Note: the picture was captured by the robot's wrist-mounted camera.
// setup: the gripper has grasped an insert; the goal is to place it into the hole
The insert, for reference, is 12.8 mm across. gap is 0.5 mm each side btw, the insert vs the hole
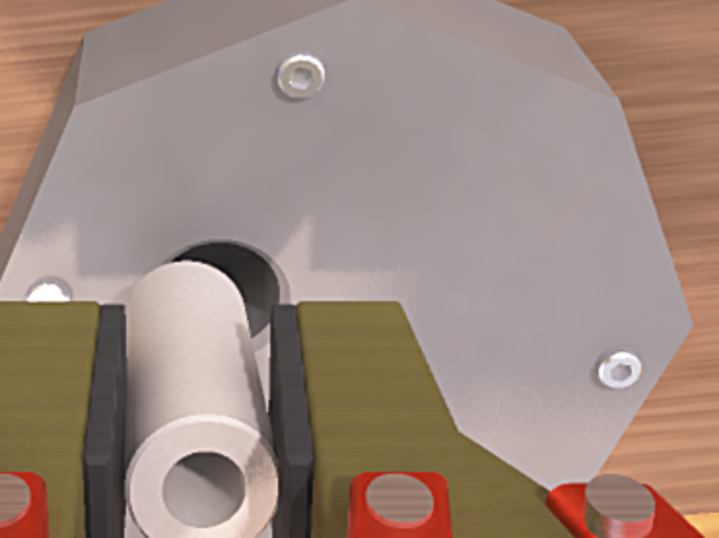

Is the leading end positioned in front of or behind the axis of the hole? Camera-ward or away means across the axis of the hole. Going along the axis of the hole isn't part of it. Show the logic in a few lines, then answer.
Leading end at [184, 319], hole at [218, 301]
Gap along the axis ≈ 6.4 mm
Pushed straight in, it lands at [183, 282]
Its miss has a component of 20.9 px toward the viewer
Scale that way ≈ 7.7 px/mm
Offset = 20.9 / 7.7 = 2.7 mm
So: in front

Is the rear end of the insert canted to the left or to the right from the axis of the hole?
right

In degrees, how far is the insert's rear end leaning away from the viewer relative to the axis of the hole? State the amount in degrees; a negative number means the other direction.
-10
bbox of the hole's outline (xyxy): [156, 248, 280, 353]
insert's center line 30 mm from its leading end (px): [204, 488]
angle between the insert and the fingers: 10 deg
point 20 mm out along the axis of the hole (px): [227, 429]
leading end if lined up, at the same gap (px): [220, 338]
